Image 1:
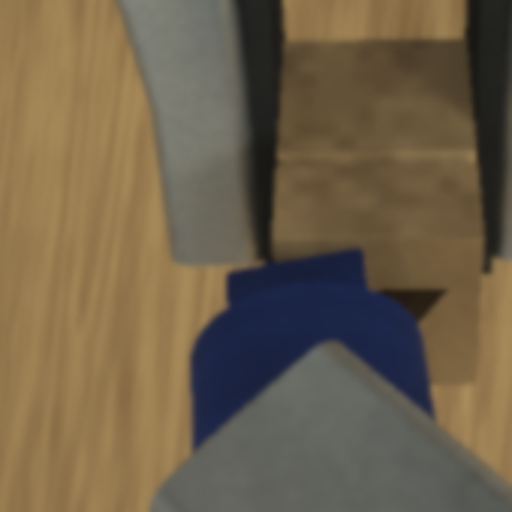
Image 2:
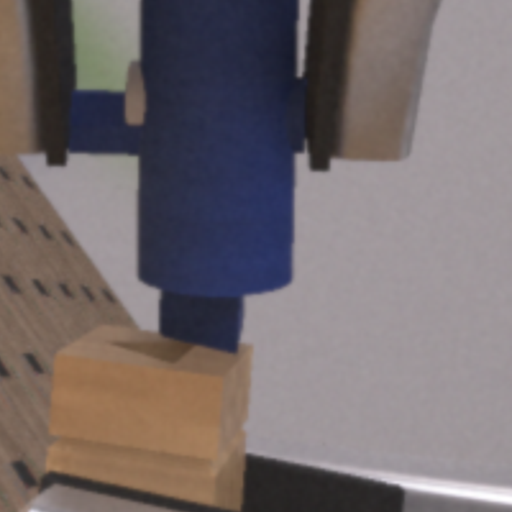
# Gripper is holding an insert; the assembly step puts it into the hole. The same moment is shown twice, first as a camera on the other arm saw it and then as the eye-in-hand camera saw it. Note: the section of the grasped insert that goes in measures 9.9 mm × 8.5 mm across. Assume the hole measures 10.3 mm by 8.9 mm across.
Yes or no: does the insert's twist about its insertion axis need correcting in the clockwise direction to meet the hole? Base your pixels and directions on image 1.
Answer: Yes

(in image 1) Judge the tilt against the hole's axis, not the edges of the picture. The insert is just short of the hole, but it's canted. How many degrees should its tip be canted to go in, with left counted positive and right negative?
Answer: -5°

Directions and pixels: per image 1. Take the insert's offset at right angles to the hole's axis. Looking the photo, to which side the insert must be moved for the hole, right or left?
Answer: Right

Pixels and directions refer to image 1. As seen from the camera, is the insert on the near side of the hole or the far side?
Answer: near
